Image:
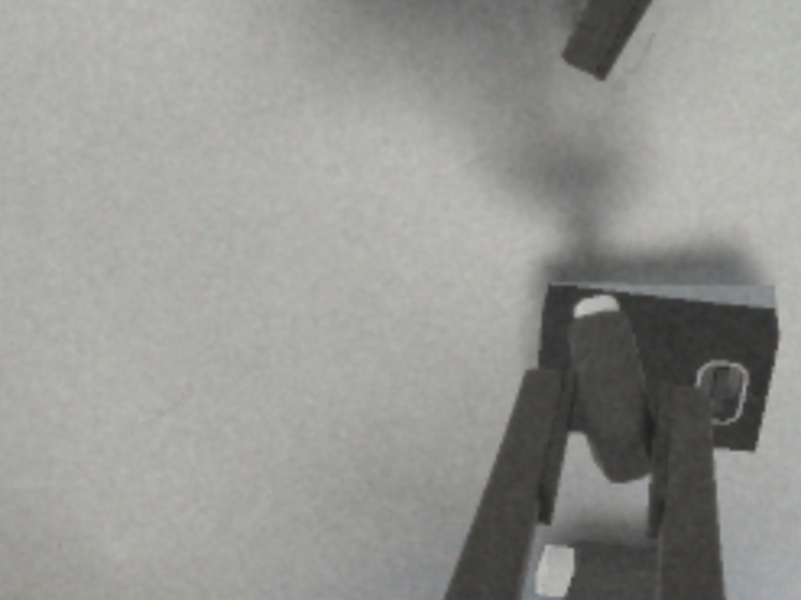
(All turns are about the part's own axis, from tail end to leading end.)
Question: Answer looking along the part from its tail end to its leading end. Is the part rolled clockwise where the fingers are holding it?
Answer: No
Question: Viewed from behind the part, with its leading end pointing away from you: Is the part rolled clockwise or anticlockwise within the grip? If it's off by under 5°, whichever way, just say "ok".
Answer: Anticlockwise
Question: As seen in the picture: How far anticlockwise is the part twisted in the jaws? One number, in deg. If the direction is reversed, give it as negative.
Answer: 17
